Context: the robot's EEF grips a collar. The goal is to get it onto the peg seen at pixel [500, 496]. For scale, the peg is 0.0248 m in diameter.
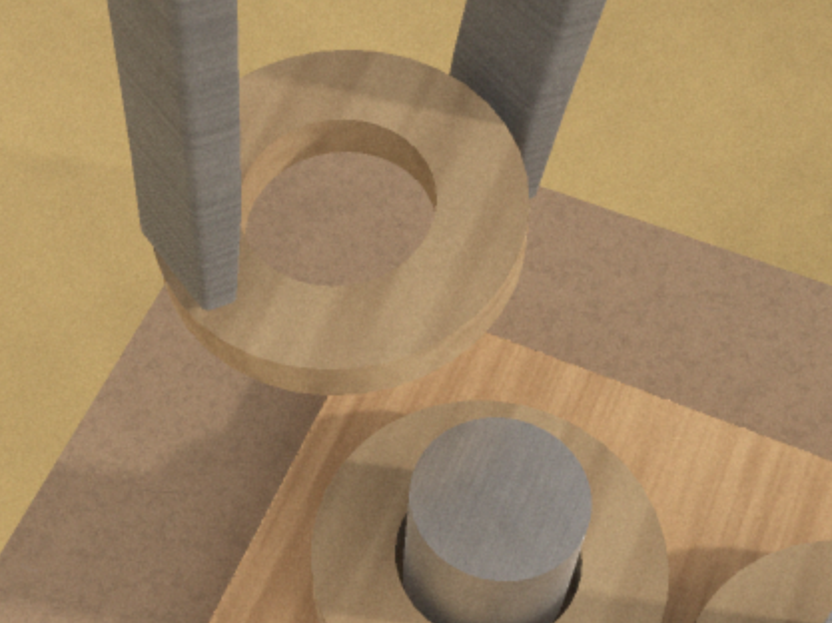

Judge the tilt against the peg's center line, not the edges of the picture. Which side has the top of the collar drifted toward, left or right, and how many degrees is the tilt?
Left, 3.2°
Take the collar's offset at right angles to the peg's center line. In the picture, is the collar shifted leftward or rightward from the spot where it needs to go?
It's shifted leftward.
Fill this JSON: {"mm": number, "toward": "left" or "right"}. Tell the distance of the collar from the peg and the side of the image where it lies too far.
{"mm": 25.4, "toward": "left"}
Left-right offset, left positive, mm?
25.4 mm
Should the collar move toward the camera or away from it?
toward
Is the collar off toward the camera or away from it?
away
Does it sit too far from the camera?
Yes.
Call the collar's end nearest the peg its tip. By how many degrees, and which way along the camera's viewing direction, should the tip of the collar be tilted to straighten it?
3.6° toward the camera
